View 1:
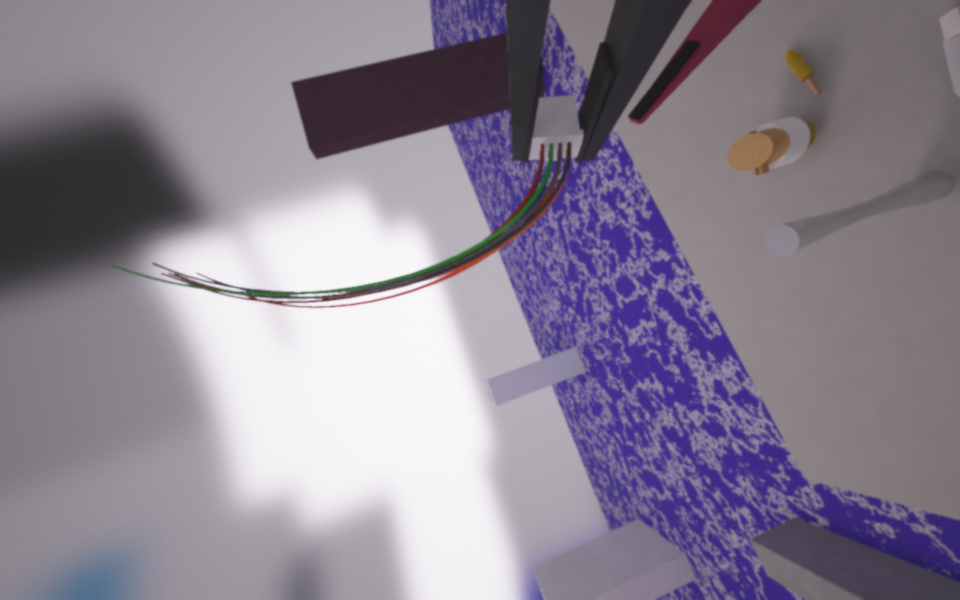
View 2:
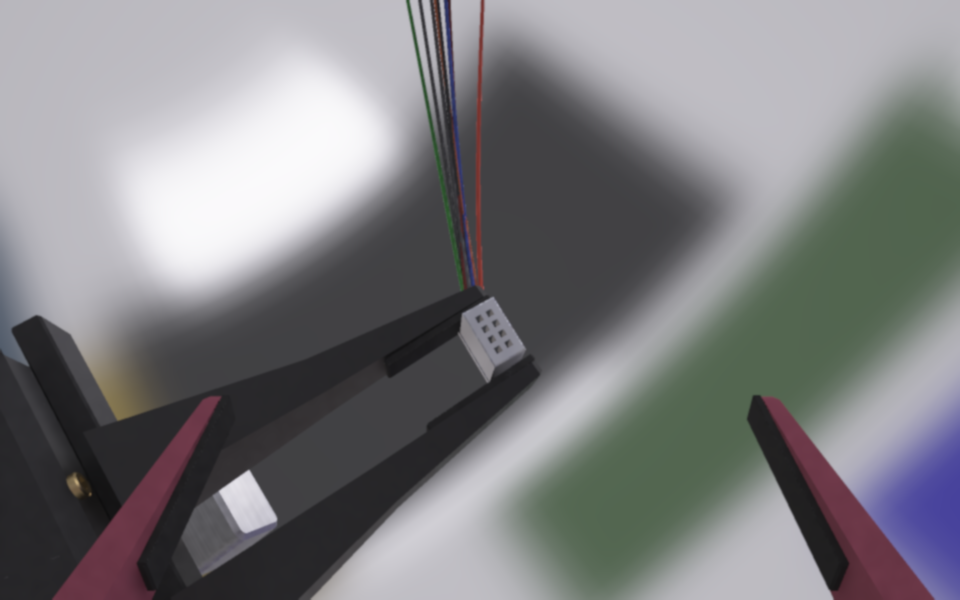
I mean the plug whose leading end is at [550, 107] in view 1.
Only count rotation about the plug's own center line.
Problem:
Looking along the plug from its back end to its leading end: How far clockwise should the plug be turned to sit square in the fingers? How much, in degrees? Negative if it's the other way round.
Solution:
4.3
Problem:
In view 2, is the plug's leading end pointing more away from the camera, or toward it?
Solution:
toward
